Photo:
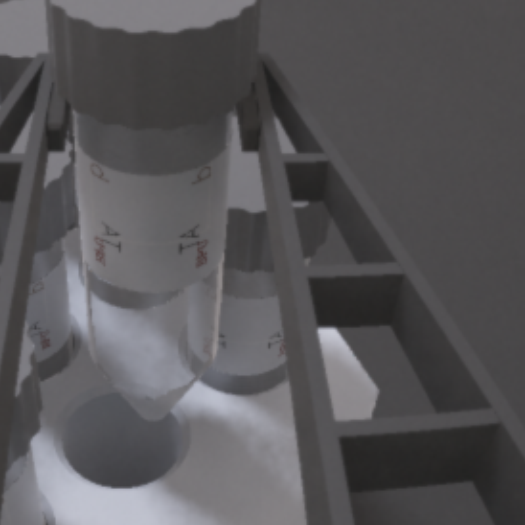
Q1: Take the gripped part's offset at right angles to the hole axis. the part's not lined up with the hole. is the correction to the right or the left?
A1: to the left
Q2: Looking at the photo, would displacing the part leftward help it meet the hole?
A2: Yes
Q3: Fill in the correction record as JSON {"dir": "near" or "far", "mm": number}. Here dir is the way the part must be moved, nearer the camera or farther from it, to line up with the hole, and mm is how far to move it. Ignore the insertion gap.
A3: {"dir": "near", "mm": 3.2}
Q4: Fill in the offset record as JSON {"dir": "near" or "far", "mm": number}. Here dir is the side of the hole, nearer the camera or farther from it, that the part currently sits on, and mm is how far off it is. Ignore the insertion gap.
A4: {"dir": "far", "mm": 3.2}
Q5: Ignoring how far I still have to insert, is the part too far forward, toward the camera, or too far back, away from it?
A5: It's too far back.
